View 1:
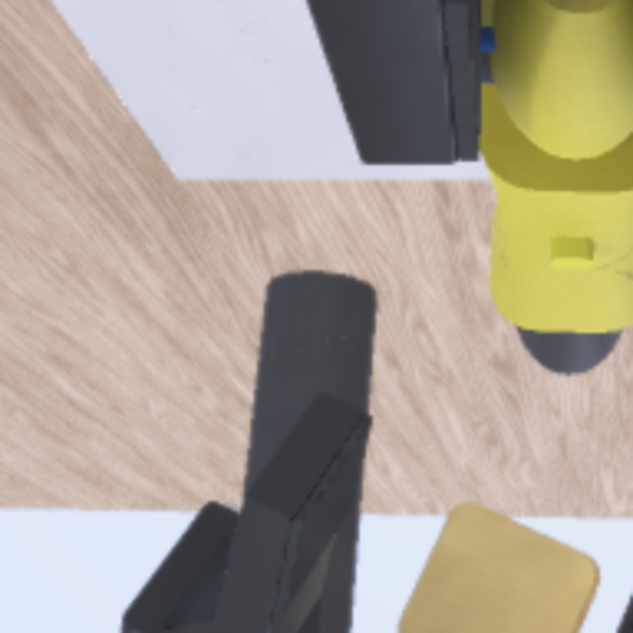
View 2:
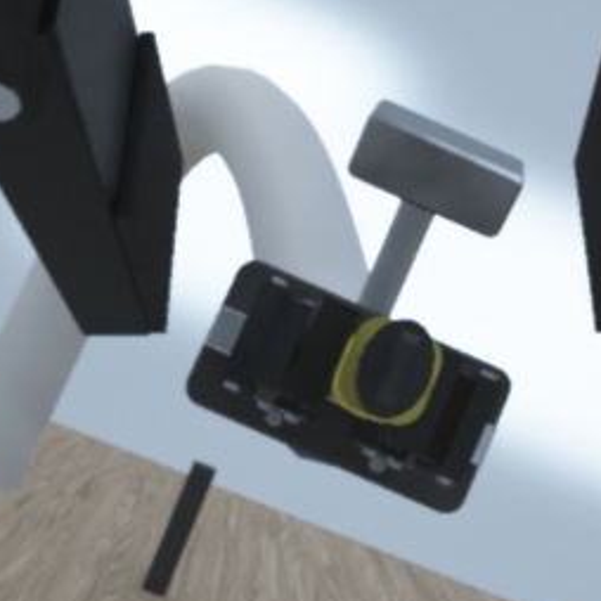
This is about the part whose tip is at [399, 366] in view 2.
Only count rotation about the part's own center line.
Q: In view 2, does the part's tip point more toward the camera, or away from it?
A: Toward

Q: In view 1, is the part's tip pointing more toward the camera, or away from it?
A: Away

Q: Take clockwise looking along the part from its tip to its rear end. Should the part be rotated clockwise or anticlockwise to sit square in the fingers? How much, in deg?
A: Clockwise, 2°

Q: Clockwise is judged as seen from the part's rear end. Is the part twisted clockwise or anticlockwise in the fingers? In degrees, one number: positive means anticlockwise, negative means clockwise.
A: -2

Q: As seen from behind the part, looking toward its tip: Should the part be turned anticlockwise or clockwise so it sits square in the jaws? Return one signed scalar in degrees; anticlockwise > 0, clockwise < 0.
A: +2
